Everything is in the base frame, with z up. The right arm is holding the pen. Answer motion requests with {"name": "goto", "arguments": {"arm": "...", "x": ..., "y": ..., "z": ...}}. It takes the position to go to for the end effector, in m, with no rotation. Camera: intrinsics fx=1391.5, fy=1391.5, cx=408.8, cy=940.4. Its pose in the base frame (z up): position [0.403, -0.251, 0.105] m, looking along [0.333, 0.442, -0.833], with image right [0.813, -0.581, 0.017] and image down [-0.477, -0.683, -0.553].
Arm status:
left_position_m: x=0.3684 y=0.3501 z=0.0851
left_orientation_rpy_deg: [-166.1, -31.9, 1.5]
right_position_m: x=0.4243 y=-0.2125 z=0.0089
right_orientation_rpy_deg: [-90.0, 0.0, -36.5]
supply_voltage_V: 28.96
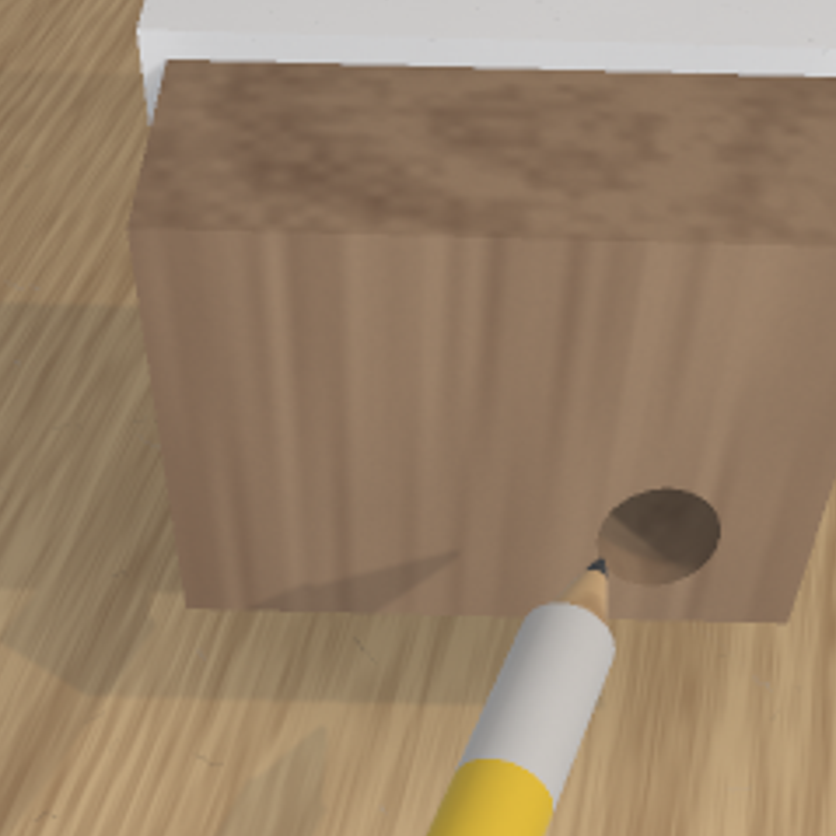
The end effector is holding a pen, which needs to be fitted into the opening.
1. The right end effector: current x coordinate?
0.4243 m

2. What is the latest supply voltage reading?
28.96 V

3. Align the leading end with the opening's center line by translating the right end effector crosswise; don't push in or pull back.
{"name": "goto", "arguments": {"arm": "right", "x": 0.4313, "y": -0.2177, "z": -0.0004}}
